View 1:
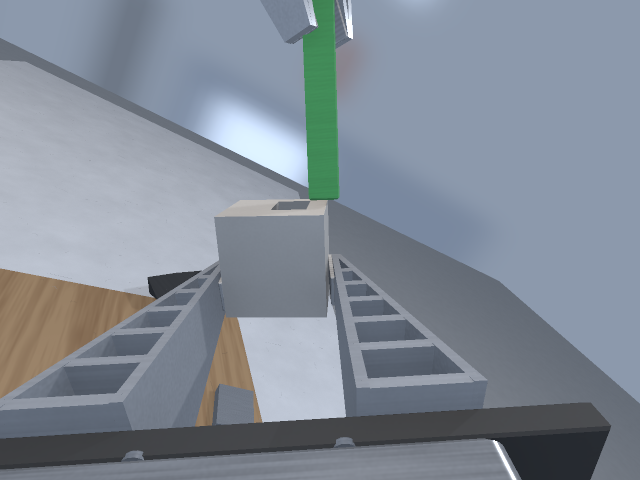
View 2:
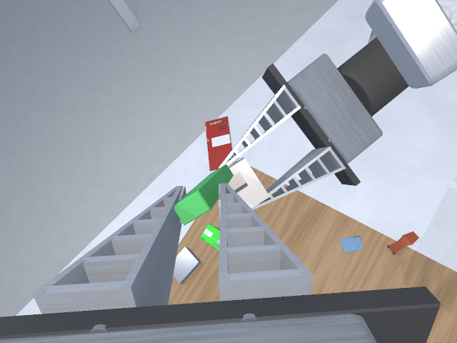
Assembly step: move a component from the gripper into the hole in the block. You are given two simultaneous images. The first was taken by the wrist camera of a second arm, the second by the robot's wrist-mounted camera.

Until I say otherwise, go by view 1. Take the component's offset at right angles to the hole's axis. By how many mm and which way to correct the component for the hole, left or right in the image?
12 mm left
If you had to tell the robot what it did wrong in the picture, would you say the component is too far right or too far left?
I'd say it's too far right.
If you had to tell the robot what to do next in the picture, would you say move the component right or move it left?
I'd say move it left.
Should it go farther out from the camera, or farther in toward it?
Farther in toward the camera, 2 mm.
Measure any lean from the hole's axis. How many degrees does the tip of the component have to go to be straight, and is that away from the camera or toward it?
9°, away from the camera
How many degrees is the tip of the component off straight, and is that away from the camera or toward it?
9°, toward the camera
